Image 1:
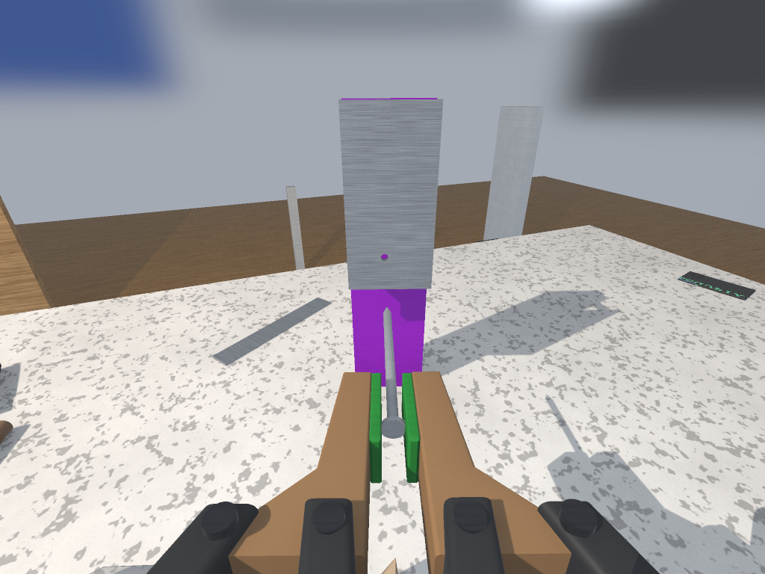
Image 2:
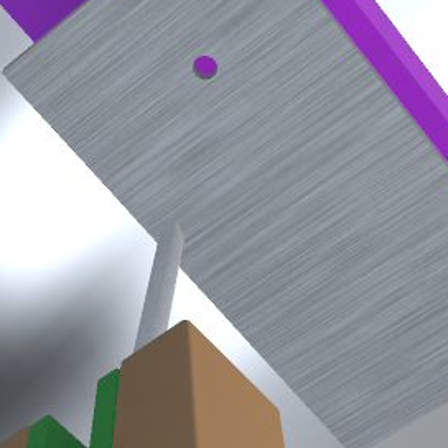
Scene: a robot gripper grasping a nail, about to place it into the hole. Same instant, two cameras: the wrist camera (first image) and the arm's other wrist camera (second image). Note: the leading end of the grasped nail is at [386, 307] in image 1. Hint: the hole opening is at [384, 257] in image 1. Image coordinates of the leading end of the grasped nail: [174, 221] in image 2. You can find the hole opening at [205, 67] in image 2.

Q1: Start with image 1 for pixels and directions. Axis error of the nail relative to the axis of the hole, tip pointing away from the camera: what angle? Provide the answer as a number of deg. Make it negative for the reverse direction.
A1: 0
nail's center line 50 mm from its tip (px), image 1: [393, 426]
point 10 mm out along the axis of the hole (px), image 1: [385, 266]
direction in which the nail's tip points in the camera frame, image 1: [-0.02, -0.46, 0.89]
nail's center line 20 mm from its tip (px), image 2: [154, 322]
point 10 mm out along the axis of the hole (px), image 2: [198, 97]
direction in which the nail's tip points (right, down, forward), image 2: [0.10, -0.54, 0.83]
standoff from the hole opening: 0.0439 m
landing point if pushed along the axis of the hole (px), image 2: [206, 67]
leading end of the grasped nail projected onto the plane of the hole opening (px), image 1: [384, 257]
